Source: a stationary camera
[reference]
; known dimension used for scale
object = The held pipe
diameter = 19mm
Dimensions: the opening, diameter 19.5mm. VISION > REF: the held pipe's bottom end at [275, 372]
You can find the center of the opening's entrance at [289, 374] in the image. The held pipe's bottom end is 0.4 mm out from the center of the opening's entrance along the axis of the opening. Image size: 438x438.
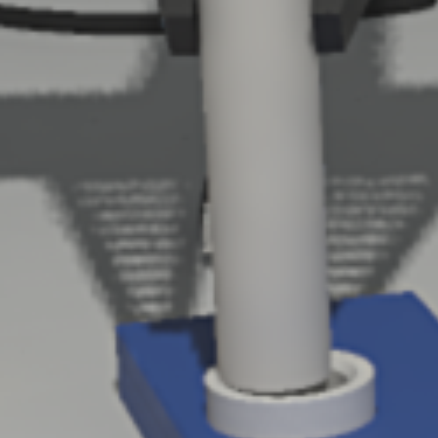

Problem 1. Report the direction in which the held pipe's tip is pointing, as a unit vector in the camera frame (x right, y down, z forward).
[0.04, 0.94, 0.35]
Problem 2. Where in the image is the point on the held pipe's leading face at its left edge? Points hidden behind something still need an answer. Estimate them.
[218, 375]
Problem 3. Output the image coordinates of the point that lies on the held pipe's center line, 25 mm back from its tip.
[268, 230]
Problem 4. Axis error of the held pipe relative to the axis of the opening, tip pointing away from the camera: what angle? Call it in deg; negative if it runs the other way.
1.3
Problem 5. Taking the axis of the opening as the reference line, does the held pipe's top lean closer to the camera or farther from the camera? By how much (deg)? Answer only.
1.3 degrees closer
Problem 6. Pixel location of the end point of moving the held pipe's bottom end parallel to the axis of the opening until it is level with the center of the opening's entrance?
[275, 374]
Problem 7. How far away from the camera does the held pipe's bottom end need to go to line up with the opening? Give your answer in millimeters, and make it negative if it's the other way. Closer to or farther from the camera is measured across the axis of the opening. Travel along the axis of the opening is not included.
-0.4
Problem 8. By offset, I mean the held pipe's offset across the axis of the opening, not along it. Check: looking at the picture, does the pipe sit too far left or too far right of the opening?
Too far left
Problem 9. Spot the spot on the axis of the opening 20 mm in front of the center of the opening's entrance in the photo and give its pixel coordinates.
[283, 260]
